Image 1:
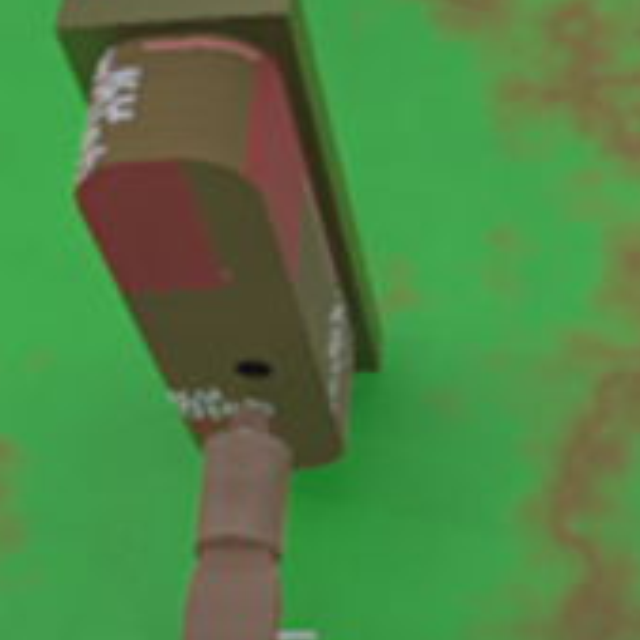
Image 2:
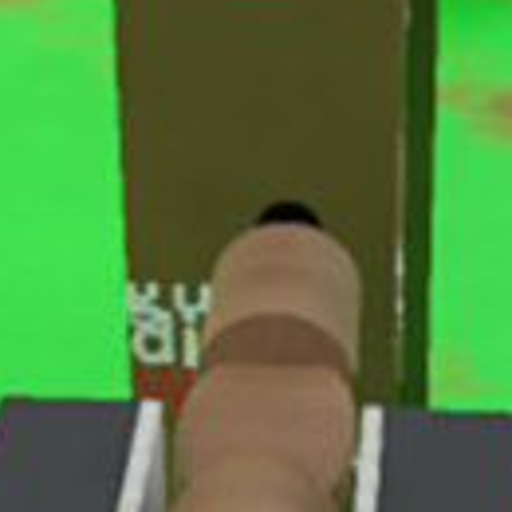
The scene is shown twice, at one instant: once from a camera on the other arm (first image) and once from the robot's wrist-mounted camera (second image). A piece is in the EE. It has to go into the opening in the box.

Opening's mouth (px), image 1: (253, 369)
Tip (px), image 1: (251, 415)
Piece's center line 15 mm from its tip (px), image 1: (238, 536)
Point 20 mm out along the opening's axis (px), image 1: (237, 529)
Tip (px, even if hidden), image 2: (290, 259)
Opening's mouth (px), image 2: (289, 229)
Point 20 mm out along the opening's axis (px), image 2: (267, 377)
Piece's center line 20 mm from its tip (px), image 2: (271, 404)
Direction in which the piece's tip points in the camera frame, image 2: [-0.08, -0.47, 0.88]
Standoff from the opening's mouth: 7 mm
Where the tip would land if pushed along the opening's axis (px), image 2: (296, 214)
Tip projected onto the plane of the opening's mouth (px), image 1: (256, 364)

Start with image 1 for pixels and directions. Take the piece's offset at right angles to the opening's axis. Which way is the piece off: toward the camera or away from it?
Toward the camera, 1 mm.

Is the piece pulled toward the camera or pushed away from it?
pulled

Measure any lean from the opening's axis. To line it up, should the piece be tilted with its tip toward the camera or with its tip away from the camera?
Tilt it 3° with its tip toward the camera.

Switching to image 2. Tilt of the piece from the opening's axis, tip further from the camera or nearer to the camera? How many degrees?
Further, 3 deg
